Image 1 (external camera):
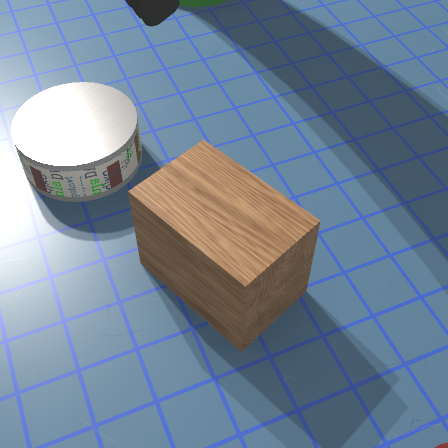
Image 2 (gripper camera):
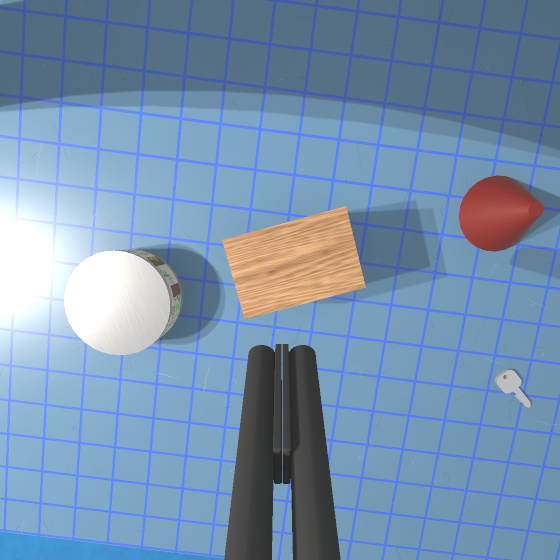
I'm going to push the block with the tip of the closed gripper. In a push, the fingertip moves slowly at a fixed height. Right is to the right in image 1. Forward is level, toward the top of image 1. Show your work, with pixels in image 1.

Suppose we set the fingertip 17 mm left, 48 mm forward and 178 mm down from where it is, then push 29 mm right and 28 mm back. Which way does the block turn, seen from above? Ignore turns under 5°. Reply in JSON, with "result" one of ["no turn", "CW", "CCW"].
Center of mass: [222, 244]
Path: [155, 212] to [199, 247]
The line of the push goes through the center of mass.
That leaves almost no lever to turn it.
Answer: {"result": "no turn"}
